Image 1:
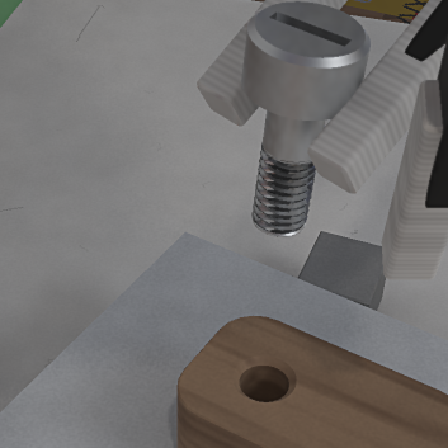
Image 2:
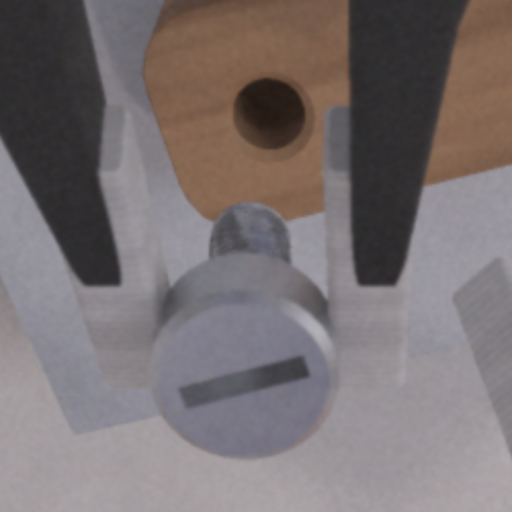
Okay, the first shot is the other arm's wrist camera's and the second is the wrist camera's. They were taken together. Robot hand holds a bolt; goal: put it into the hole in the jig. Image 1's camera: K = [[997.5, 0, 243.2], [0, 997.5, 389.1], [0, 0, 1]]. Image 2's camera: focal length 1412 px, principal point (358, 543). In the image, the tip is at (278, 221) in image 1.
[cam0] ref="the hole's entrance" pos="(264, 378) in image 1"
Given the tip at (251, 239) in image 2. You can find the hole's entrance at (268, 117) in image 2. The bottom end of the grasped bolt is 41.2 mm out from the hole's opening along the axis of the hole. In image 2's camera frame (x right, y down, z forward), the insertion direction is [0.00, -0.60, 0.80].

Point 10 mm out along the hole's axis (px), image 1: (267, 344)
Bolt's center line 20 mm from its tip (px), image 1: (294, 124)
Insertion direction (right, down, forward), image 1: [-0.04, 0.67, 0.74]
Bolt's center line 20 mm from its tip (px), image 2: (247, 310)
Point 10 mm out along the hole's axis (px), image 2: (264, 143)
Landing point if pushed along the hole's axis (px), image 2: (268, 118)
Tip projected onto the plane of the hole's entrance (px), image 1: (264, 378)
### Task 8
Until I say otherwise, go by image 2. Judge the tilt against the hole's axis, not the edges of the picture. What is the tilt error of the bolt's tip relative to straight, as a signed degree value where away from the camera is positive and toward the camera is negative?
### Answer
+3°
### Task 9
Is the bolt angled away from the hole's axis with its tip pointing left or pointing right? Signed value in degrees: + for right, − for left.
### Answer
-2
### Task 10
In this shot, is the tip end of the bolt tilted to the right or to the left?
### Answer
It's tilted to the left.
